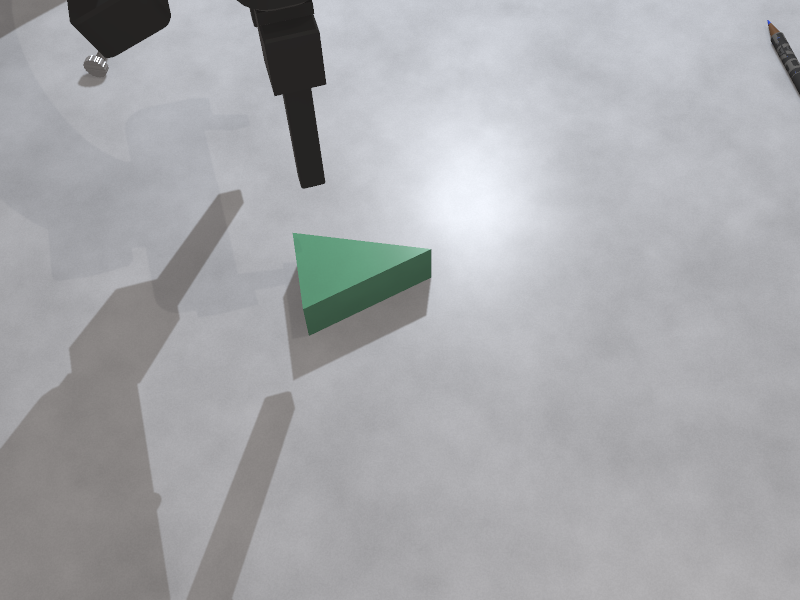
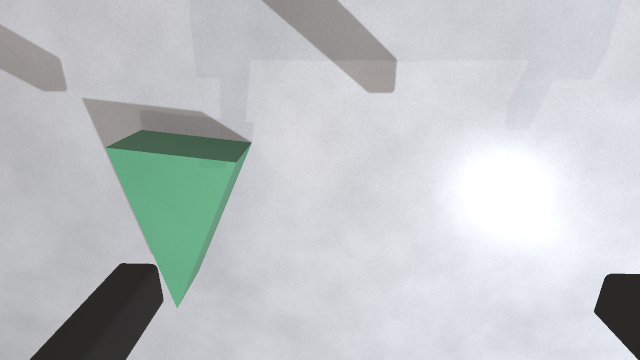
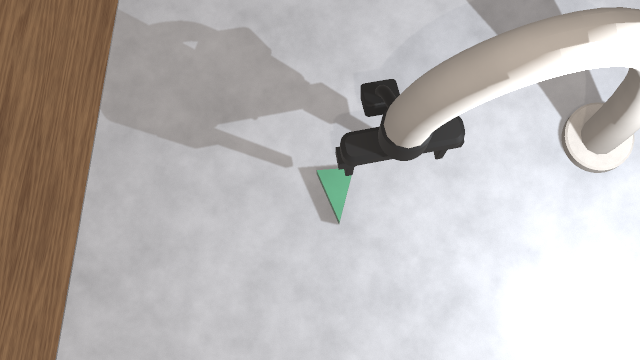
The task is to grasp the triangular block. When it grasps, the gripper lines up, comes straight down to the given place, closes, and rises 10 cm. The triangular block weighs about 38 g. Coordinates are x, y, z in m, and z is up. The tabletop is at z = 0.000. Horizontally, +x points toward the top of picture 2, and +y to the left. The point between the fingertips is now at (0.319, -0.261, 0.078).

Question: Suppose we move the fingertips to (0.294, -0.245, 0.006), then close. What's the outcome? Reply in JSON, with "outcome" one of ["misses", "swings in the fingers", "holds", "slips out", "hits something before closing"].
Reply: {"outcome": "hits something before closing"}

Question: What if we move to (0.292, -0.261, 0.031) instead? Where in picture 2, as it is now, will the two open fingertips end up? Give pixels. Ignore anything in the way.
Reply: (225, 265) and (496, 270)

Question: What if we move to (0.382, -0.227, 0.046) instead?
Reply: (47, 2) and (439, 0)
